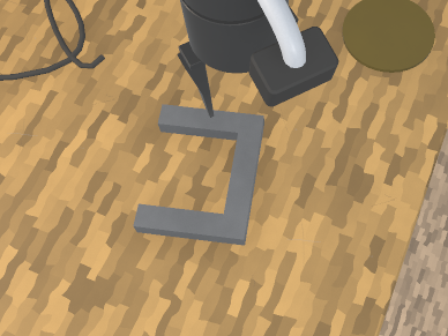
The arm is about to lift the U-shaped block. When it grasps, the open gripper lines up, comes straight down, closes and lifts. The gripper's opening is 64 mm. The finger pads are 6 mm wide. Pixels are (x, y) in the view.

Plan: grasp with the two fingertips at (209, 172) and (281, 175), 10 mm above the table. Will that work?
Yes.
